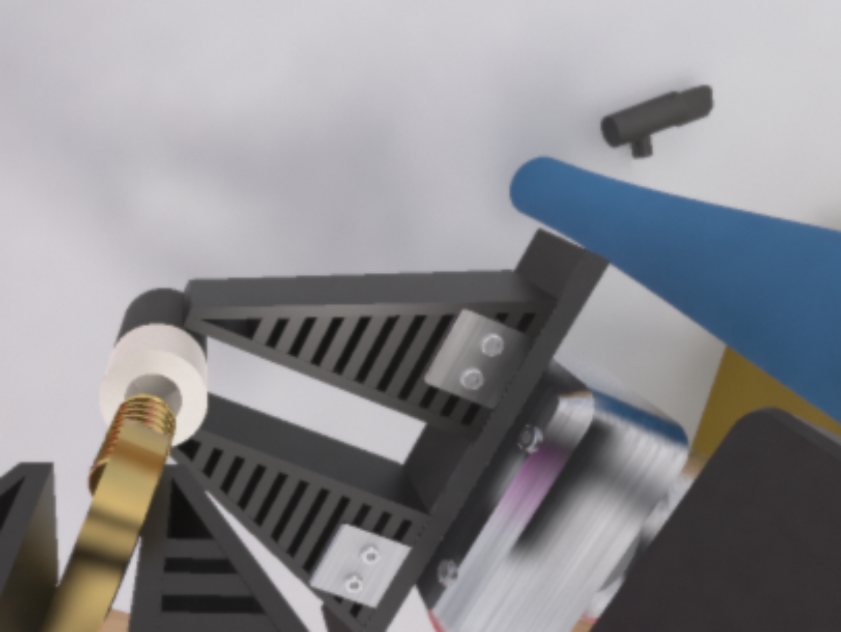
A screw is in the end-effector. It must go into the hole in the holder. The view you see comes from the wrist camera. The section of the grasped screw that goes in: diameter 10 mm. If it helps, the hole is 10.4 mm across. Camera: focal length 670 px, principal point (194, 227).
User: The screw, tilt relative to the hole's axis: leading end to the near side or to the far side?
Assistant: near side
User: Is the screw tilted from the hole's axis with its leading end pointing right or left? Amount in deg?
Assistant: 6° right
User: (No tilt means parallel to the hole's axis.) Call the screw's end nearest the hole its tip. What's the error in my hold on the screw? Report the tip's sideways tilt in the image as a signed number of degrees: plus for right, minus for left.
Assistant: 6°
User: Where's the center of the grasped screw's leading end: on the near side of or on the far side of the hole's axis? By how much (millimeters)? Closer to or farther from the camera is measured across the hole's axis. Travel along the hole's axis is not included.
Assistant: 3.8 mm to the near side
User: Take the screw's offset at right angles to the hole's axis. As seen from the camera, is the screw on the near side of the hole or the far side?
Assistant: near
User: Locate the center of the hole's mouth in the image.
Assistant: (153, 400)
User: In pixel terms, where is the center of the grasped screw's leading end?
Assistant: (146, 419)
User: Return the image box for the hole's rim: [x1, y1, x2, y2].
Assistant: [124, 373, 182, 426]
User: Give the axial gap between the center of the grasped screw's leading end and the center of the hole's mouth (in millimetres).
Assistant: 13.7
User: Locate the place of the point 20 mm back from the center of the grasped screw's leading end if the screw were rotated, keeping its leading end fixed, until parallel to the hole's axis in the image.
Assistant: (132, 499)
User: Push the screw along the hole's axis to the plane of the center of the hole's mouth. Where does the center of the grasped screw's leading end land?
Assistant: (152, 380)
